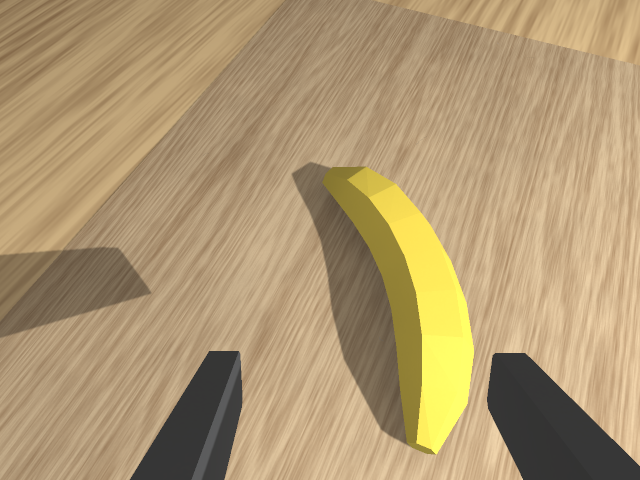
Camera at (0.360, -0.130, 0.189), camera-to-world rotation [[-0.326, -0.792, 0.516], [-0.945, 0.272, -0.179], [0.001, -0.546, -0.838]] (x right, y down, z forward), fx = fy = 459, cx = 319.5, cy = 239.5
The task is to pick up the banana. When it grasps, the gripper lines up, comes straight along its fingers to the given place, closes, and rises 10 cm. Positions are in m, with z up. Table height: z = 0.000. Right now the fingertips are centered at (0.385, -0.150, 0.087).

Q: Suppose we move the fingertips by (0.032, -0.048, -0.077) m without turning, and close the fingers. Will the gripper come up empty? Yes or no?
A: No

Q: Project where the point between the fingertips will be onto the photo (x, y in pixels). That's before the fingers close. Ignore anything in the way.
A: (426, 322)

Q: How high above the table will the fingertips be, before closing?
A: 0.010 m

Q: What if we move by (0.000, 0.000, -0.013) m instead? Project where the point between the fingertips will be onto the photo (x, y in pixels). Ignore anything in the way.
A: (361, 392)

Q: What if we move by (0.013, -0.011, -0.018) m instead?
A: (381, 338)
